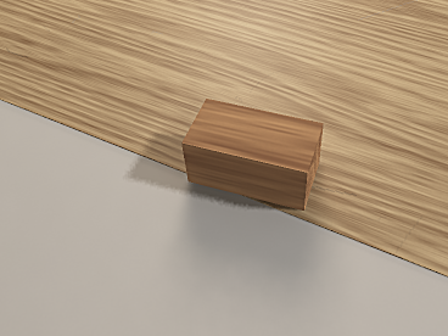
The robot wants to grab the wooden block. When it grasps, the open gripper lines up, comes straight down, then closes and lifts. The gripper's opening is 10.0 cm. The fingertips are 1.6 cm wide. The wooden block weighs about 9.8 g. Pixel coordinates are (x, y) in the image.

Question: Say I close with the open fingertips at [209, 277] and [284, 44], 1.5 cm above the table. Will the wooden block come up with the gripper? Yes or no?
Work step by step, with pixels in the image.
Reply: Way in: clear.
The fingers overlap it by 0.4 cm from their tips.
Width at the pads: 2.1 cm
Once gripped, the pads press on it head-on.
Weight: about 9.8 g
Center of mass: [254, 153], 0.0 cm horizontally from the middle of where it's gripped
The pads can hold that.
Answer: Yes
